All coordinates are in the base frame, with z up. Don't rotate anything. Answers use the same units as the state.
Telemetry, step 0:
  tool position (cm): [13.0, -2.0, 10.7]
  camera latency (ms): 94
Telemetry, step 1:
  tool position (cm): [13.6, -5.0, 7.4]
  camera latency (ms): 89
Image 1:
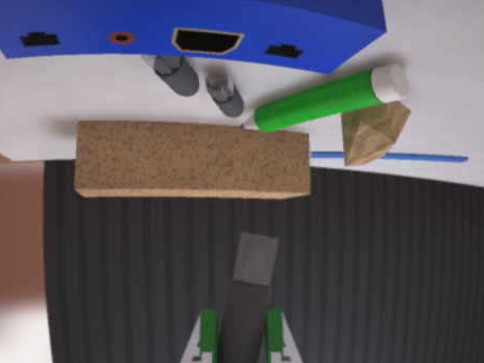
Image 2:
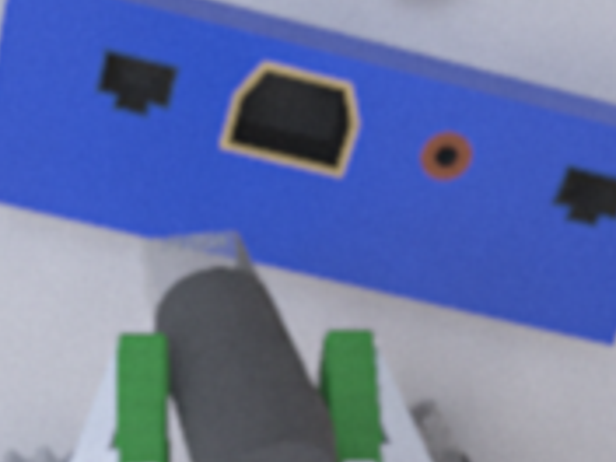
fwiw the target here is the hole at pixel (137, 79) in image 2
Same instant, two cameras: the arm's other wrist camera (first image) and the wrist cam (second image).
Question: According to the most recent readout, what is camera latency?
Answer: 89 ms

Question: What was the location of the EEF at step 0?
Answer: [13.0, -2.0, 10.7]

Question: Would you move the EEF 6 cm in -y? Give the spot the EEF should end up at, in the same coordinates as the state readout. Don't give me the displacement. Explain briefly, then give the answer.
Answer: Now at [13.6, -5.0, 7.4]
Move by [0.0, -6.0, 0.0]
x: 13.6 + 0.0 = 13.6
y: -5.0 - 6.0 = -11.0
z: 7.4 + 0.0 = 7.4
=> [13.6, -11.0, 7.4]
